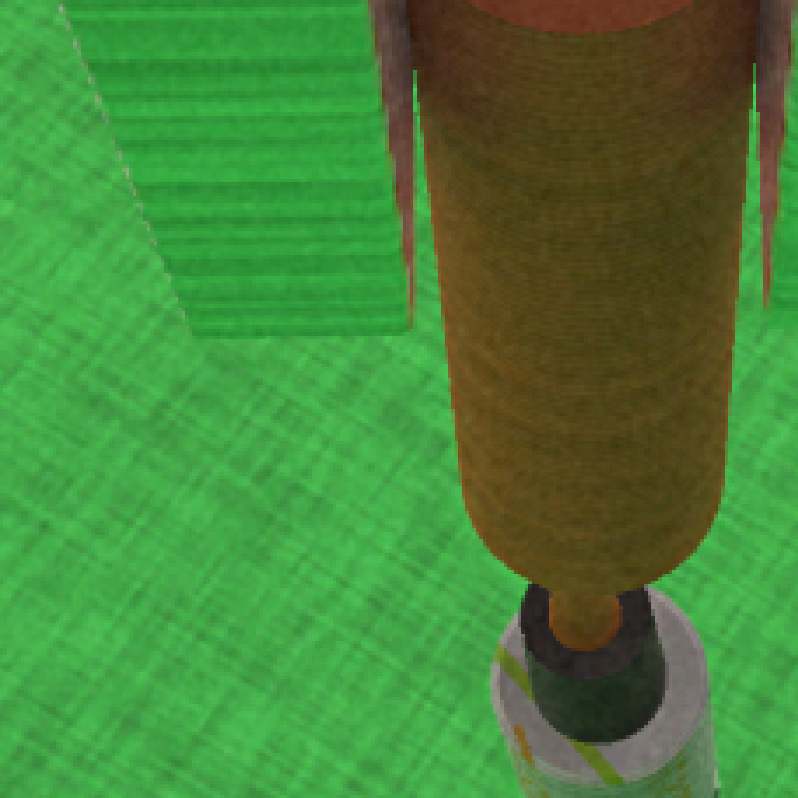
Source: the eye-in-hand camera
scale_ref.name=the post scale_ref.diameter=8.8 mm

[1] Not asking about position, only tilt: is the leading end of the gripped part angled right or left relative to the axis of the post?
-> Left
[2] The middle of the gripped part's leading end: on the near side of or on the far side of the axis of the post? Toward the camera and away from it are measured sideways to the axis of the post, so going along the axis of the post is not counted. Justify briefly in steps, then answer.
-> Leading end at (592,475), post at (575,569)
Gap along the axis ≈ 18.4 mm
Pushed straight on, it lands at (611,580)
Its miss has a component of 18.0 px to the near side
Scale that way ≈ 16.75 px/mm
Offset = 18.0 / 16.75 = 1.1 mm
Final answer: Near side
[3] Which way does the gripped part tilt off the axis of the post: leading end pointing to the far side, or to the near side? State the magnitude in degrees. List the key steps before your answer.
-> Leading end at (592,475)
30 mm back along its center line: (586,183)
If it were straight, that would be at (550,245)
The difference has a component of 56.0 px to the far side
At about 21.98 px/mm, that's 56.0 / 21.98 = 2.5 mm
Its tail end leans asin(2.5 / 30) = 5° that way, so its leading end points to the near side
Final answer: Near side, 5 degrees
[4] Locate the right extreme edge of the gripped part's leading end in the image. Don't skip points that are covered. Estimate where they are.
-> (721,453)
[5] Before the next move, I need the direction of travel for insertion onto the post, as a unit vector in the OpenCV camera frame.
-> [0.05, 0.18, 0.98]
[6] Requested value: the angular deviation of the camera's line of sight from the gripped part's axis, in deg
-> 24 degrees
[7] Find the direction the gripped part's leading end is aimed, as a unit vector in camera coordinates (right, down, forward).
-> [0.00, 0.27, 0.96]
